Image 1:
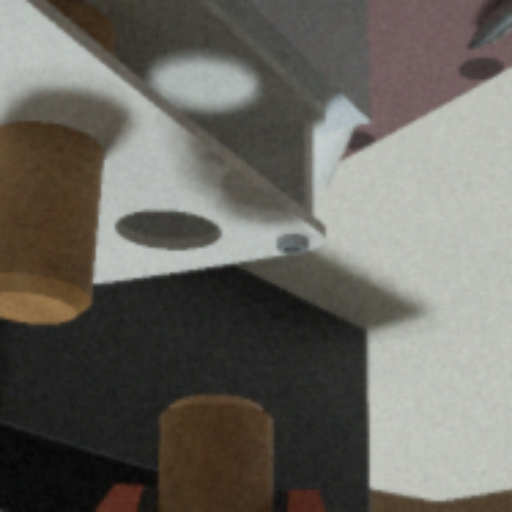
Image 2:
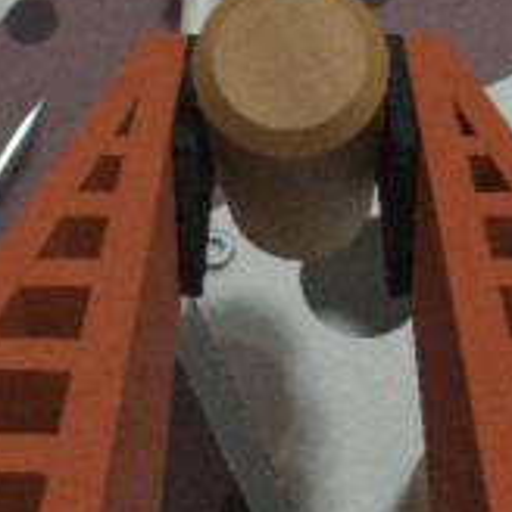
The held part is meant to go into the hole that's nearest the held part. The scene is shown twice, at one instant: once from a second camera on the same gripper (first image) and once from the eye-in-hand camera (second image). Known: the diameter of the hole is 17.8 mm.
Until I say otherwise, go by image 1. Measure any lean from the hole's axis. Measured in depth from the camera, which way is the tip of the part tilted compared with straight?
Away from the camera
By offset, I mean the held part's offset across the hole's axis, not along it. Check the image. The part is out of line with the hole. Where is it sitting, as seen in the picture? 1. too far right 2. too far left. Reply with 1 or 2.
1
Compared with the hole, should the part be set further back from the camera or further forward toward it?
Further forward
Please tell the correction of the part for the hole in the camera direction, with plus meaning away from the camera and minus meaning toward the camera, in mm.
-1 mm
